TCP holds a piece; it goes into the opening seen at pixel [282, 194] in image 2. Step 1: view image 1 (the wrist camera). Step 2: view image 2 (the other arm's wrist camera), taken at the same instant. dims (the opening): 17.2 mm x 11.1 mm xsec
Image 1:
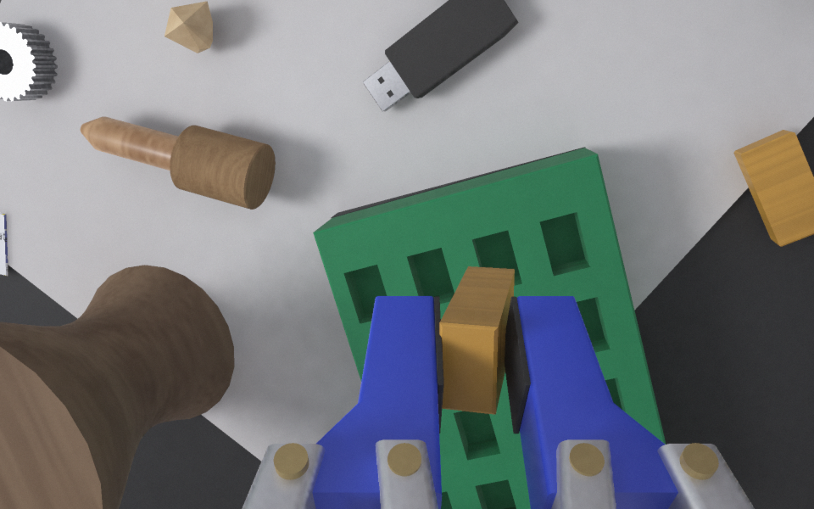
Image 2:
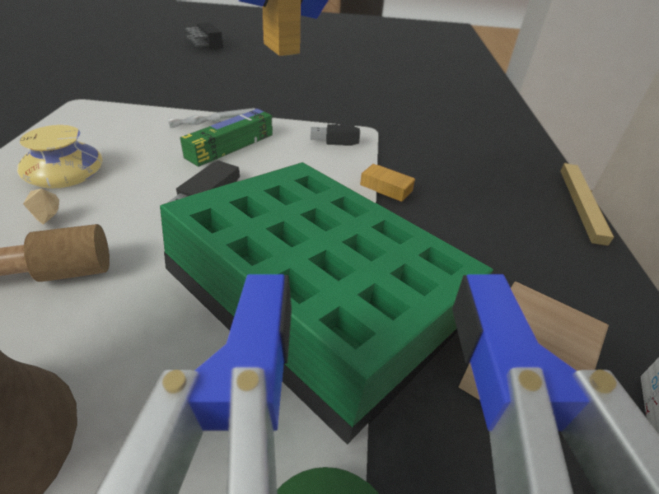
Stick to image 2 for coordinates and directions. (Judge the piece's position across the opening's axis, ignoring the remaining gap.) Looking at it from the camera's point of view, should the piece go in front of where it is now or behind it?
front

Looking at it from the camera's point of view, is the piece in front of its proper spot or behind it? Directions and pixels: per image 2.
behind

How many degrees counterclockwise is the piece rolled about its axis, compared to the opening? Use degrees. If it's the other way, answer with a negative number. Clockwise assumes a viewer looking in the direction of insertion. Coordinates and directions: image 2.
-16

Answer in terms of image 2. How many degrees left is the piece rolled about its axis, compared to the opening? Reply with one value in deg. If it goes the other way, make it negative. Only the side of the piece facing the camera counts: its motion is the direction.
16

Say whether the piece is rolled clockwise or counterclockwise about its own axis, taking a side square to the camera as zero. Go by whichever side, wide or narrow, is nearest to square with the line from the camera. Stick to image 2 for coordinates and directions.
counterclockwise

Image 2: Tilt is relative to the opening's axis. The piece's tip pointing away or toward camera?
away

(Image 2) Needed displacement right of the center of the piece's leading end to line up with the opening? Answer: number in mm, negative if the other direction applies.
5.7

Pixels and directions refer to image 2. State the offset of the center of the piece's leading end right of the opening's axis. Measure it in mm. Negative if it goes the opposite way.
-5.7

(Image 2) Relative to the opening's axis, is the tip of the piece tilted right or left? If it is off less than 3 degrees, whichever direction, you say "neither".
right

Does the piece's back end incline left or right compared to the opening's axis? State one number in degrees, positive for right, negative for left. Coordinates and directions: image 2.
-5
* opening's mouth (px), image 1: (497,261)
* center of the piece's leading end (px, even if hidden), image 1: (490,302)
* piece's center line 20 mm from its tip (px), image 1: (477,342)
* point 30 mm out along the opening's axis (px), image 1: (499,289)
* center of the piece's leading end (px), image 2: (281,49)
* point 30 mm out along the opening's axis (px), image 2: (287,137)
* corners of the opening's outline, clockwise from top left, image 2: (263,190), (279,184), (302,199), (286,205)
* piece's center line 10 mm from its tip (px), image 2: (281,23)
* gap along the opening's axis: 65.9 mm
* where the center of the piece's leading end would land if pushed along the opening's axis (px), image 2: (271,188)
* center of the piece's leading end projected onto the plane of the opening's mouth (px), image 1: (488,237)

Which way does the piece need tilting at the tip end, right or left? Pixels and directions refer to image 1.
Left

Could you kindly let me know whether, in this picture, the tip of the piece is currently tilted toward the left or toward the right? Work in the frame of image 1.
The tip is tilted toward the right.

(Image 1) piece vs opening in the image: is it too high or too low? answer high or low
high
